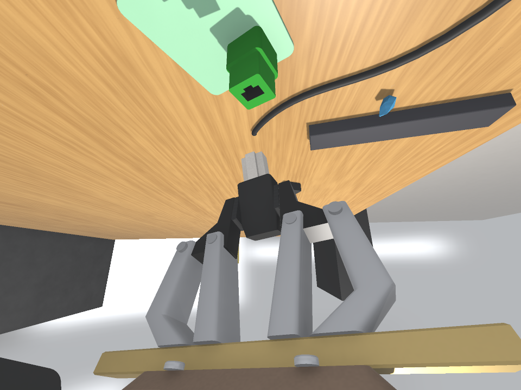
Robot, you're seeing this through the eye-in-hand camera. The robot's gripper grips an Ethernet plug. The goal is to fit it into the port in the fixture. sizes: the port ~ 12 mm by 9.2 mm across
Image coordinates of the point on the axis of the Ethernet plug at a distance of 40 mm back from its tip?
x=265, y=232
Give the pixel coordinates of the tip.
x=253, y=157
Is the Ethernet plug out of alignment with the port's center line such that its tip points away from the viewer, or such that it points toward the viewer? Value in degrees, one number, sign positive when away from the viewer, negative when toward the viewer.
7
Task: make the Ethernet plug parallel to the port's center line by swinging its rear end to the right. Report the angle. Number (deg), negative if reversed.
-7
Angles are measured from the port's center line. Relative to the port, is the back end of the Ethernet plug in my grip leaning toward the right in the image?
Yes
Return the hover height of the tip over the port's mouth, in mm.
41.2 mm
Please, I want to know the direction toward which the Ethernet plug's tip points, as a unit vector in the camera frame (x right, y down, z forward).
[-0.14, -0.90, 0.41]
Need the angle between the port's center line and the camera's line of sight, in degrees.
46°
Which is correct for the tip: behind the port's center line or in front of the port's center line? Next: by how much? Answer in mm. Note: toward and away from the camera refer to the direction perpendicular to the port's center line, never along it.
behind, 0.6 mm
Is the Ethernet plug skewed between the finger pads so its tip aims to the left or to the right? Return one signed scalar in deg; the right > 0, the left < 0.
0
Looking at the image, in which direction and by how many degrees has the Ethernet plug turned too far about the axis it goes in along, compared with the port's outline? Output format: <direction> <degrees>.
clockwise 9
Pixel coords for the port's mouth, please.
x=252, y=93
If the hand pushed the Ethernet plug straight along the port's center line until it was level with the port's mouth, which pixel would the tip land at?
x=253, y=94
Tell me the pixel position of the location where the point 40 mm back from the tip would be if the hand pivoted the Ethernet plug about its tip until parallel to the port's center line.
x=254, y=235
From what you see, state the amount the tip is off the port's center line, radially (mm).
0.8 mm
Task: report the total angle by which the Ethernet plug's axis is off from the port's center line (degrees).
10°
